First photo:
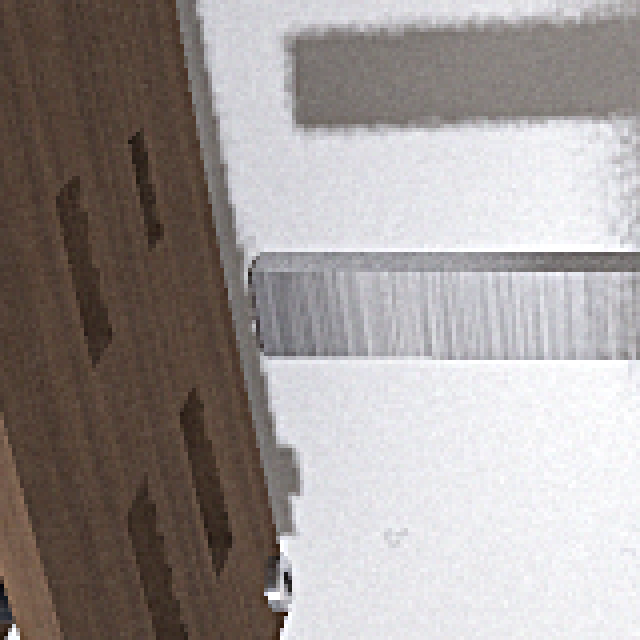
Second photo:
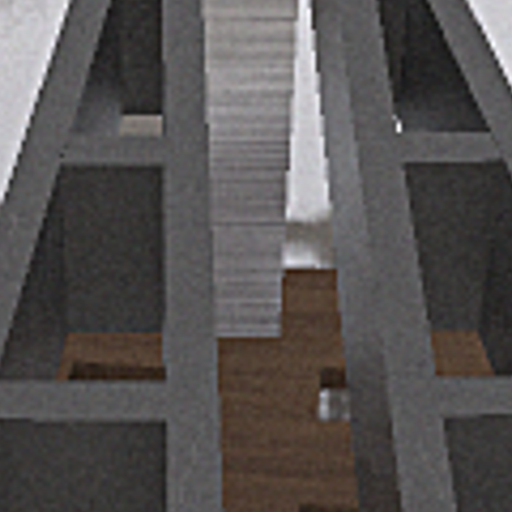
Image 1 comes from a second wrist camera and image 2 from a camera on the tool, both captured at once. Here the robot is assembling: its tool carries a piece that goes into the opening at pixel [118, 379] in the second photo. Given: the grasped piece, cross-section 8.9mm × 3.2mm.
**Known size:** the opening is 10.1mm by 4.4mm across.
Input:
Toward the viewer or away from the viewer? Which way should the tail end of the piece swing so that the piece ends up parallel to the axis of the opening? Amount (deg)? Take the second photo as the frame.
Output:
Away, 3 deg

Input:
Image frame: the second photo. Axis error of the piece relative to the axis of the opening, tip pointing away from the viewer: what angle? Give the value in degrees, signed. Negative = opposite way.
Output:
3

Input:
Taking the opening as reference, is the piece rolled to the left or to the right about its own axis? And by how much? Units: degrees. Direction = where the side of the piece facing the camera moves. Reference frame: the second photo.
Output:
Right, 10 deg

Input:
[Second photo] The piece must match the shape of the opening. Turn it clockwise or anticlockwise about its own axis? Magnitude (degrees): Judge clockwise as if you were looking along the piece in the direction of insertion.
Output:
Clockwise, 10 deg

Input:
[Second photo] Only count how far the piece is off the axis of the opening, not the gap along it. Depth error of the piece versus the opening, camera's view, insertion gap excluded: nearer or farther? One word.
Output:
nearer

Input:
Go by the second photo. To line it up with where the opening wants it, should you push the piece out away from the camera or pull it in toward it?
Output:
Push out
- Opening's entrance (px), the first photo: [146, 189]
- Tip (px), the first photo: [255, 305]
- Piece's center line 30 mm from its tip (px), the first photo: [595, 306]
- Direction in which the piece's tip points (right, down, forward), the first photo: [-1.00, 0.00, 0.00]
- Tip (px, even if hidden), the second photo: [231, 329]
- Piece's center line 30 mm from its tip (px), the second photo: [240, 88]
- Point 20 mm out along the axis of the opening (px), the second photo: [102, 226]
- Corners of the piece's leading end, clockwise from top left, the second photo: [191, 323], [270, 322], [271, 336], [192, 337]
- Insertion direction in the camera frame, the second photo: [0.07, 0.87, 0.50]
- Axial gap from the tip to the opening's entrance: 8 mm
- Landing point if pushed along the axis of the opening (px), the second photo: [234, 388]
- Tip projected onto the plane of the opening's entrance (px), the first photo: [170, 313]
